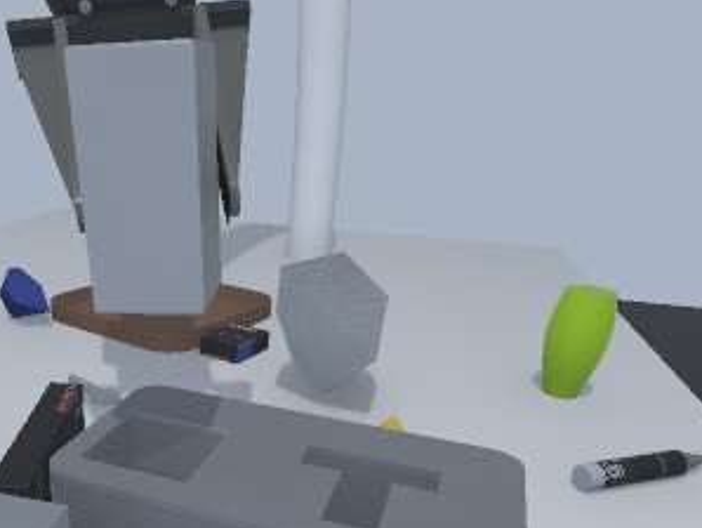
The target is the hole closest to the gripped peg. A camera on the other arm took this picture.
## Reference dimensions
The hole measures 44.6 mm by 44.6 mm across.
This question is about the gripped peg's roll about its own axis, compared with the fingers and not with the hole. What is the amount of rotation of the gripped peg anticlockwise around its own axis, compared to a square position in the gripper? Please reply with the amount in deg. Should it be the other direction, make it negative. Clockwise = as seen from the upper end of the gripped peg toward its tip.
-17

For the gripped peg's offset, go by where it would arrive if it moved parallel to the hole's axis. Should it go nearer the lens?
Yes

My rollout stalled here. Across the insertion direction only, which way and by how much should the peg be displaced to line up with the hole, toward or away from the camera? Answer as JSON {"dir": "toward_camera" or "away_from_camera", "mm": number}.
{"dir": "toward_camera", "mm": 21.3}

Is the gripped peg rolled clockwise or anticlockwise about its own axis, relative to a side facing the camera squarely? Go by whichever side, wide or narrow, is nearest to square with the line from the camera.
Clockwise

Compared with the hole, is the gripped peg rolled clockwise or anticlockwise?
Anticlockwise

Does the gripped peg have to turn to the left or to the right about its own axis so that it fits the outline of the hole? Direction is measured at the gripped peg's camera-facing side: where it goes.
Left

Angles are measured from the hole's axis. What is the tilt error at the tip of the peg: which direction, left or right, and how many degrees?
Right, 4°

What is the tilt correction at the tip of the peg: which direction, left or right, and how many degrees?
Left, 4°

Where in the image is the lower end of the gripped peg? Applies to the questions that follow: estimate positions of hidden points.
x=161, y=298

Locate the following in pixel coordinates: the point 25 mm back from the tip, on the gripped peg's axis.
x=156, y=232

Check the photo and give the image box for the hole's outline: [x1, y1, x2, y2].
[78, 411, 227, 481]

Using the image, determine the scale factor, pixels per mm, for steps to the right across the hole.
2.5

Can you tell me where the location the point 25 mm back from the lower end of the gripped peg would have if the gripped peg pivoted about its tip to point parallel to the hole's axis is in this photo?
x=162, y=232

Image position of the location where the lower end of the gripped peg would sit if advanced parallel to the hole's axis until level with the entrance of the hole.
x=160, y=420
